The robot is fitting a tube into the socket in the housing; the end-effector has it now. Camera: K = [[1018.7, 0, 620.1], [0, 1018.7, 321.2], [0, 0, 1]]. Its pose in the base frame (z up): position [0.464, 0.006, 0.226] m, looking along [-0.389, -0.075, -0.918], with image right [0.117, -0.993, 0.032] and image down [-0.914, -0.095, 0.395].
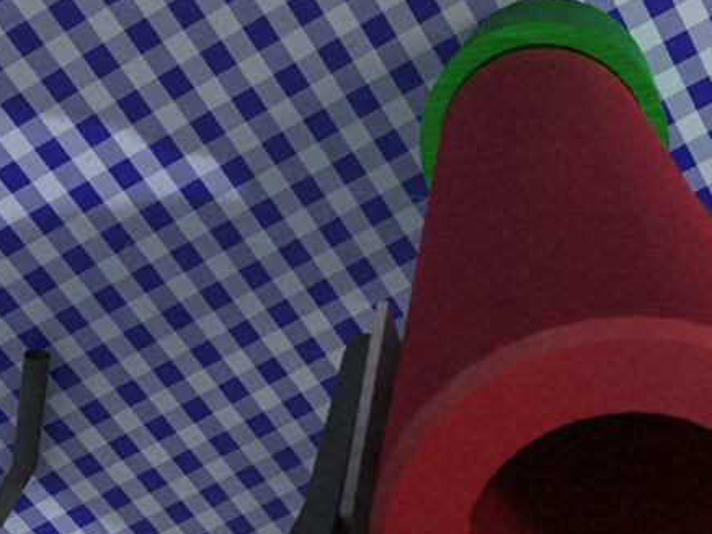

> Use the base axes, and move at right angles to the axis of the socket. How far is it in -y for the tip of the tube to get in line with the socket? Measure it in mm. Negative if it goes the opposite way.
0

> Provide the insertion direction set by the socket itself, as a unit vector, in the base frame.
[0.00, 0.00, -1.00]

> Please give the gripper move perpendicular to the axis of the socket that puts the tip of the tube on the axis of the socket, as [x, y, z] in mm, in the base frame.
[0.0, 0.1, 0.0]

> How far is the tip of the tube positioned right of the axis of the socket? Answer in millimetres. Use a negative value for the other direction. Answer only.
0

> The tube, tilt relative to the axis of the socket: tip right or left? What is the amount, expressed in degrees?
Left, 5°

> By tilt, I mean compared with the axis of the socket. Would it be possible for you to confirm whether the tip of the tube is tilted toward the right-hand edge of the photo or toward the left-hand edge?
It is tilted toward the left-hand edge.

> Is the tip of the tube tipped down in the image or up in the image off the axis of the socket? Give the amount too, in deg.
Up, 1°

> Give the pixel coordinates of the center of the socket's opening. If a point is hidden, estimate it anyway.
(545, 150)

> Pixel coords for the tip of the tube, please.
(545, 155)

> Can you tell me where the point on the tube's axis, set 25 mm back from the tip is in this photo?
(553, 196)

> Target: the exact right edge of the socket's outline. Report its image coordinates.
(649, 150)

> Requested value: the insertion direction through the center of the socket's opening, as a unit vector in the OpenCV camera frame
[-0.03, -0.40, 0.92]

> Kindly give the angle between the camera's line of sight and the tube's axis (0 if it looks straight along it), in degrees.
15°

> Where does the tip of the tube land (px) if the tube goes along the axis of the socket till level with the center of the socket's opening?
(545, 151)

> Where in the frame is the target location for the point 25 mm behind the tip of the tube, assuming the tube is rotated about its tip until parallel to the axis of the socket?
(539, 194)
